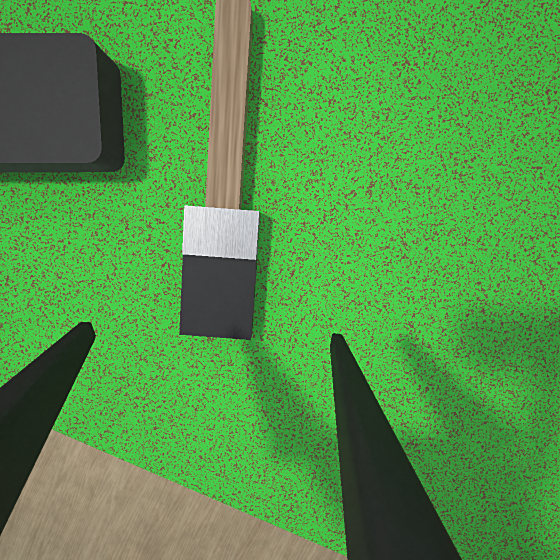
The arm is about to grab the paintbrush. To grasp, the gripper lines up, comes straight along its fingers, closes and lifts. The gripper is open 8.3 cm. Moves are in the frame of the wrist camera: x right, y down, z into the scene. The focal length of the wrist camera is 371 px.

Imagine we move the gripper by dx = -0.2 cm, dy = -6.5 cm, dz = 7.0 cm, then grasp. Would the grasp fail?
No

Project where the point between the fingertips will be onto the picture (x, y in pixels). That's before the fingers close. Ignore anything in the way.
(233, 194)

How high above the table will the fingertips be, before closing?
0.9 cm
